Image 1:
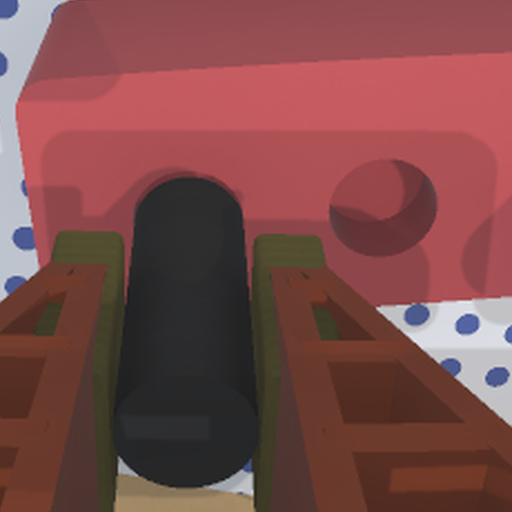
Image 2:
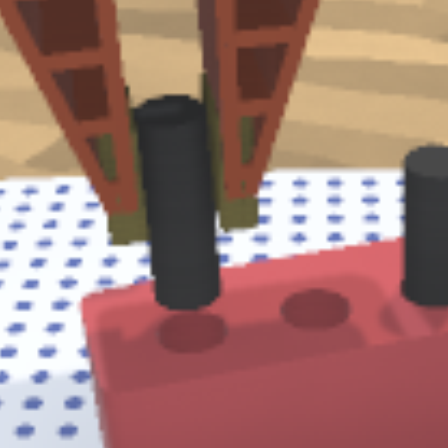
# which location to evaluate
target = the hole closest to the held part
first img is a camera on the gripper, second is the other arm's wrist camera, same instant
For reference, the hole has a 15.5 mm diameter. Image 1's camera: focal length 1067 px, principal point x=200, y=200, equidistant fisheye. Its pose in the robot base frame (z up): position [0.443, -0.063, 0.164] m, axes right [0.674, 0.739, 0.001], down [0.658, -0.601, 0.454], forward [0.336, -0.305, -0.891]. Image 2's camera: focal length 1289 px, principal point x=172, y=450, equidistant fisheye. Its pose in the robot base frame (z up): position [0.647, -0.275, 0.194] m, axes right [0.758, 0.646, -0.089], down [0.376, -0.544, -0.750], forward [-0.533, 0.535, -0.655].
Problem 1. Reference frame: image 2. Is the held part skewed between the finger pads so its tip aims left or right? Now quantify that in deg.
0 degrees

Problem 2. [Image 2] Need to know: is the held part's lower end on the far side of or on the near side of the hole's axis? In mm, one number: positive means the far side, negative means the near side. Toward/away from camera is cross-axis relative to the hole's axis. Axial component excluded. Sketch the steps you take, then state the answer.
Image 2: tip at x=187, y=291, hole at x=192, y=331
Image 1: tip at x=189, y=226, hole at x=188, y=221
Let g be the gap along the axis, d the offset away from image 2's camera, and s the offset to the right in image 2
s ≈ -0.1 mm
In image 2 it looks 8.6 mm out along the axis: 0.81 g + 0.59 d = 8.6
In image 1 it looks 0.7 mm out along the axis: 0.47 g - 0.88 d + 0.05 s = 0.7
Solving: g = 8.1 mm, d = 3.5 mm
Answer: +3.5

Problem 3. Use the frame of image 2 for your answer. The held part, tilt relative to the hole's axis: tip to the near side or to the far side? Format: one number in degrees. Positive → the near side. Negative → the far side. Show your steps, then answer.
If it were straight, the held part would be seen about 56° from end-on
It's seen about 56° from end-on
Its tail end leans 56 - 56 = 0°
Answer: 0

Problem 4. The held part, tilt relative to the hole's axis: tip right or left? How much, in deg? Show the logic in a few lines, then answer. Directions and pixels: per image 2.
Tip at x=187, y=291
30 mm back along its center line: x=175, y=168
If it were straight, that would be at x=175, y=168
The difference has a component of 0.1 px left
At about 5.02 px/mm, that's 0.1 / 5.02 = 0.0 mm
Its tail end leans asin(0.0 / 30) = 0° that way
Answer: 0 degrees

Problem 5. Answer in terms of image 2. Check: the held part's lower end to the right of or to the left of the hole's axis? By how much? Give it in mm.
Left, 0.1 mm

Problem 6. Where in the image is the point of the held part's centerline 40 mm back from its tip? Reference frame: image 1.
x=185, y=415

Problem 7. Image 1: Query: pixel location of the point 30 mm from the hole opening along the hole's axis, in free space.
x=185, y=343

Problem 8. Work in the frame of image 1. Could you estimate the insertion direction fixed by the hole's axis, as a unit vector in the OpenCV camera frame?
[0.00, -0.45, 0.89]

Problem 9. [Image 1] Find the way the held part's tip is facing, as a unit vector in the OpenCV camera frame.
[0.00, -0.45, 0.89]

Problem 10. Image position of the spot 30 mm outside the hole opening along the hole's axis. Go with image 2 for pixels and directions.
x=180, y=211

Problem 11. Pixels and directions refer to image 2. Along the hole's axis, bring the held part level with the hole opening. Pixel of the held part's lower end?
x=191, y=322

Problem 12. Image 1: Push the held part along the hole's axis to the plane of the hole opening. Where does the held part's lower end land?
x=189, y=198

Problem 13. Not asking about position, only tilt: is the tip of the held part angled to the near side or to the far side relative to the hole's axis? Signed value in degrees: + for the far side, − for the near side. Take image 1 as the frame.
0
